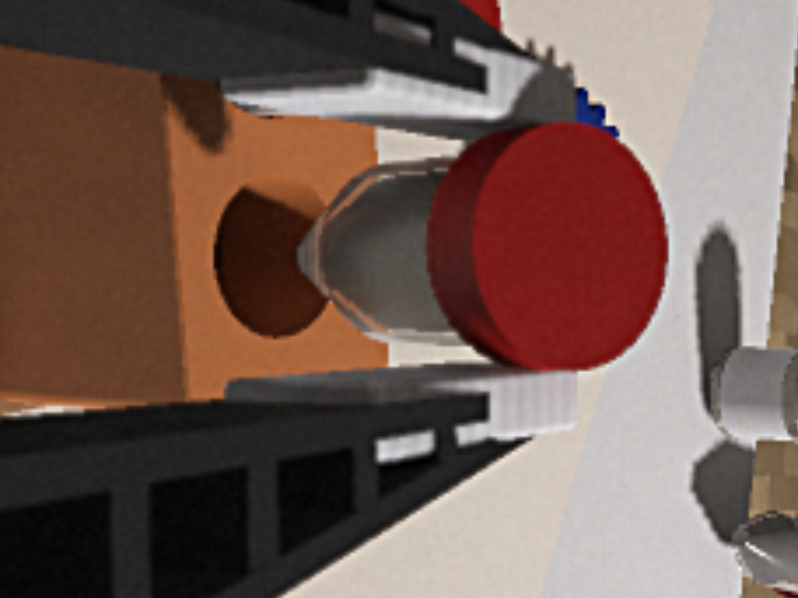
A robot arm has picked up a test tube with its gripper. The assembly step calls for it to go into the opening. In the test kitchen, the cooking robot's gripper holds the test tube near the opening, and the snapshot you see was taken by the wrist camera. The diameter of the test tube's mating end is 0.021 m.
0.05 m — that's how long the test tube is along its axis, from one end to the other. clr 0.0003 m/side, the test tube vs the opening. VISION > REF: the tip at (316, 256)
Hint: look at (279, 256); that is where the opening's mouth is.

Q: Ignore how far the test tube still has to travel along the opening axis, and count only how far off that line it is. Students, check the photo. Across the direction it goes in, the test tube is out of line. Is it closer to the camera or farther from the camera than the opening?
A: Closer

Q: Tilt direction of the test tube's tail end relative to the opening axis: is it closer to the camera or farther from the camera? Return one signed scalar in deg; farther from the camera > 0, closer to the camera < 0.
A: -16

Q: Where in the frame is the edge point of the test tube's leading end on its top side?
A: (316, 235)

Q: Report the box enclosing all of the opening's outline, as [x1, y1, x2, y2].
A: [213, 174, 338, 338]

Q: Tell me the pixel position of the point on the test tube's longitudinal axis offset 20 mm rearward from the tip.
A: (409, 253)

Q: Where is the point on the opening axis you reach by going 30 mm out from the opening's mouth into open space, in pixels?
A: (465, 261)

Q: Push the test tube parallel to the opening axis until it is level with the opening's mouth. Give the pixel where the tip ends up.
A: (245, 254)

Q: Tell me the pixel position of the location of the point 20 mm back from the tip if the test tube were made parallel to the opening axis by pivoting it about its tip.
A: (446, 260)
